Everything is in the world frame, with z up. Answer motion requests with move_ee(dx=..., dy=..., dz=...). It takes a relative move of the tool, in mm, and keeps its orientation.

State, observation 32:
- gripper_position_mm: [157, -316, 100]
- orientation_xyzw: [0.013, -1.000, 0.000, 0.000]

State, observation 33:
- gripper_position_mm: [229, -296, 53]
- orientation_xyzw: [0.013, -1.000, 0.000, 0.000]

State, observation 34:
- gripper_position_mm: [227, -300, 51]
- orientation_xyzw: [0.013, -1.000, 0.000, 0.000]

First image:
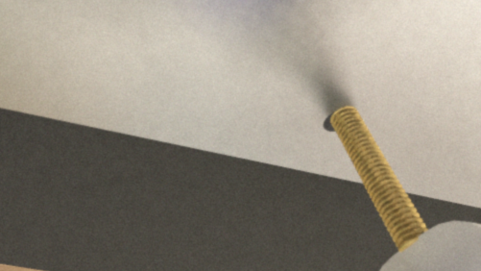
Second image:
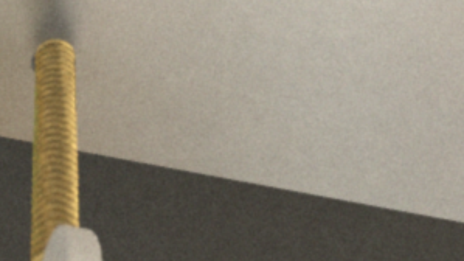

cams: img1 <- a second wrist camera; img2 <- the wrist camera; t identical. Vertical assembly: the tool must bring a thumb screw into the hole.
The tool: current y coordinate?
-300
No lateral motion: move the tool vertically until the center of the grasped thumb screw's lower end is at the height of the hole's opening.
move_ee(dx=0, dy=0, dz=0)
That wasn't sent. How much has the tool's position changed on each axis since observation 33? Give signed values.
[-2, -4, -2]
